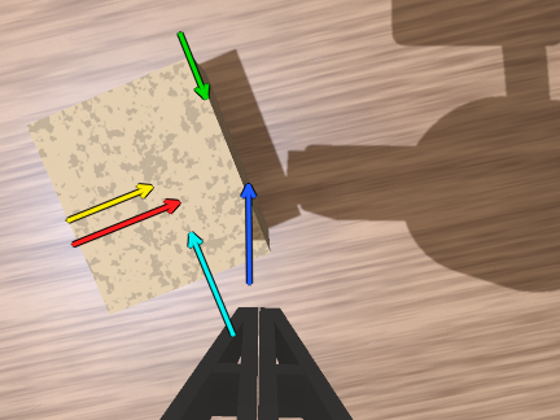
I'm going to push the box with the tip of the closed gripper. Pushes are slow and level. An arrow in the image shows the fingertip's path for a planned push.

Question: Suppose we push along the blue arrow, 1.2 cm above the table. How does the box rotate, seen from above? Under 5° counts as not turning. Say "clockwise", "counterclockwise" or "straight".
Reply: counterclockwise
